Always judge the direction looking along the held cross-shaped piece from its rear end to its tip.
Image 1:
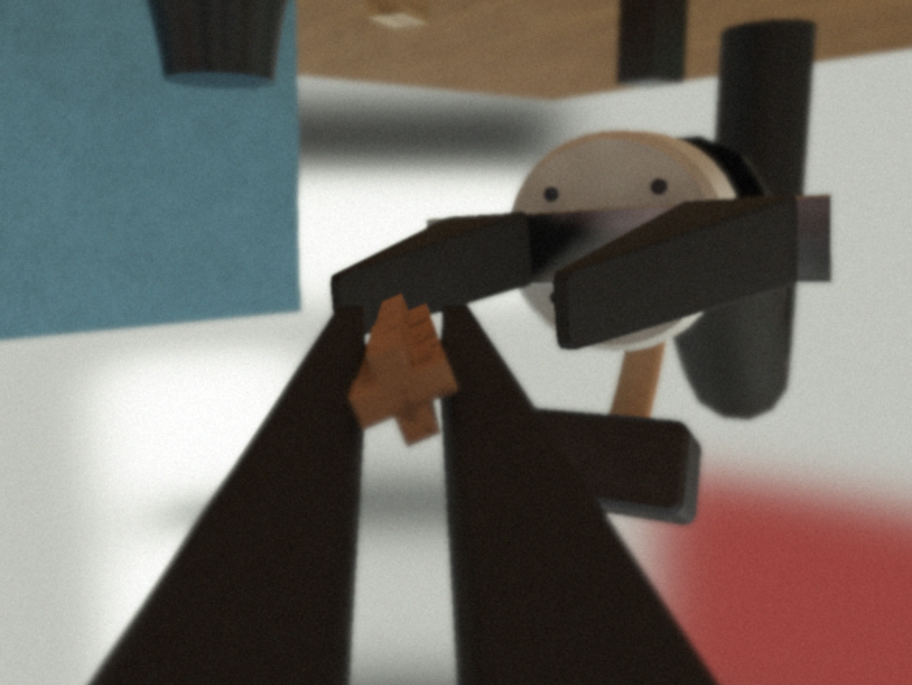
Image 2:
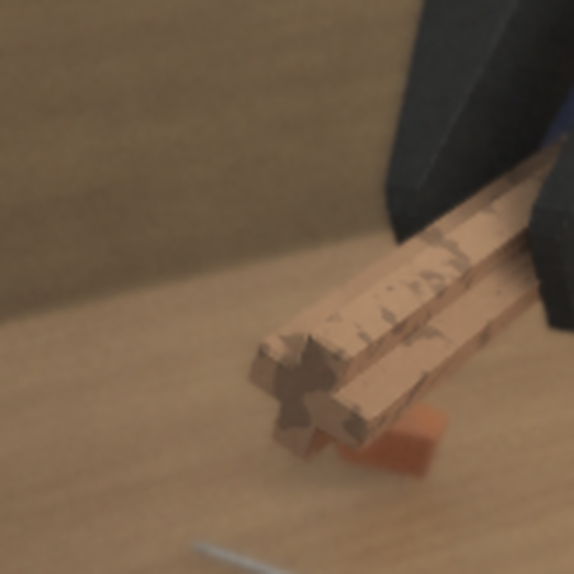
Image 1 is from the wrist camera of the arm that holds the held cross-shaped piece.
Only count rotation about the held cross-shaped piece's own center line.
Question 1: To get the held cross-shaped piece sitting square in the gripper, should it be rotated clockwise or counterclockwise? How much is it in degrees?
Clockwise, 23°
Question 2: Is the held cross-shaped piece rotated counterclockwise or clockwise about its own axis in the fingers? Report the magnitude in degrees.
Counterclockwise, 23°
